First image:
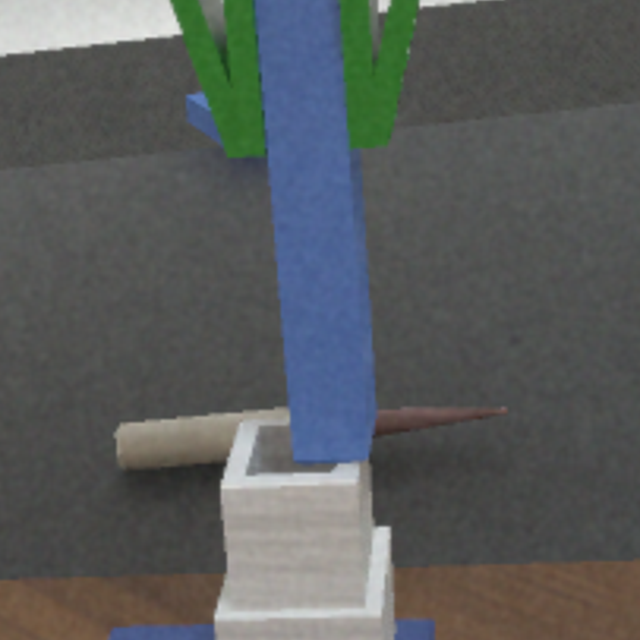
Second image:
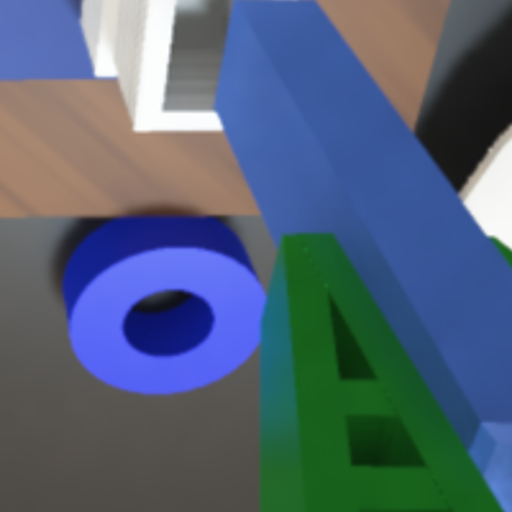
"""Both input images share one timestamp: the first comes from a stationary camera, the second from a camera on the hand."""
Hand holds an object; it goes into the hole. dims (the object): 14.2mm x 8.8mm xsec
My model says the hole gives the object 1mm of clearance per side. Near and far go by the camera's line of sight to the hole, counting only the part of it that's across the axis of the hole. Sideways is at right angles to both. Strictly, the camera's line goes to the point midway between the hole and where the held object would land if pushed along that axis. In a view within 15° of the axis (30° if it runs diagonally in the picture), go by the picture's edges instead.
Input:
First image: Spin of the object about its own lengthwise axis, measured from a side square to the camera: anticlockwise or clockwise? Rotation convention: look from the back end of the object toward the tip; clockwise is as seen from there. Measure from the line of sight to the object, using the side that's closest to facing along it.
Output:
Clockwise
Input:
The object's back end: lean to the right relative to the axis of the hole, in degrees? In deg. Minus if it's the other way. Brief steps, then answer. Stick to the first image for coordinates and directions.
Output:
Tip at (336, 444)
50 mm back along its center line: (305, 17)
If it were straight, that would be at (308, 17)
The difference has a component of 2.2 px to the left
At about 9.25 px/mm, that's 2.2 / 9.25 = 0.2 mm
Its back end leans asin(0.2 / 50) = 0° that way
Answer: 0
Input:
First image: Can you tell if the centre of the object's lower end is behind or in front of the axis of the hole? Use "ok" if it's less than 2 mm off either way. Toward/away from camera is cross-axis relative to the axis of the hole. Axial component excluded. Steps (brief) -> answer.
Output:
The first image: tip at (336, 444), hole at (295, 448)
The second image: tip at (260, 51), hole at (215, 52)
Let g be the gap along the axis, d the offset away from the first image's camera, and s the offset to the right in the first image
s ≈ 5.0 mm
In the first image it looks 0.1 mm out along the axis: 0.93 g + 0.37 d = 0.1
In the second image it looks 2.1 mm out along the axis: 0.54 g - 0.77 d + 0.34 s = 2.1
Solving: g = 0.2 mm, d = -0.3 mm
Answer: ok
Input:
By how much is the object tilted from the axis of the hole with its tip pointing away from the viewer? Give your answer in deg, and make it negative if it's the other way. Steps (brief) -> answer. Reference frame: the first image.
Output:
If it were straight, the object would be seen about 68° from end-on
It's seen about 69° from end-on
Its back end leans 69 - 68 = 1° away from the viewer, so its tip points toward the viewer
Answer: -1
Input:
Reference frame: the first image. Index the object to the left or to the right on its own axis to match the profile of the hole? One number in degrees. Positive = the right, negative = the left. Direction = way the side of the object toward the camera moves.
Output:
1
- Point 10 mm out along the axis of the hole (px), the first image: (289, 370)
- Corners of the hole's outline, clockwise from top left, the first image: (258, 426), (343, 422), (335, 471), (244, 475)
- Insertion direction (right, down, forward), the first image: [0.12, 0.89, 0.44]
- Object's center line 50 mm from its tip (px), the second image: (446, 375)
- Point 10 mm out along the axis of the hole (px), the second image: (238, 98)
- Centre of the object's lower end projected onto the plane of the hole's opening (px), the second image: (260, 50)
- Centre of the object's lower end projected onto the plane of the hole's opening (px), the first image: (336, 445)
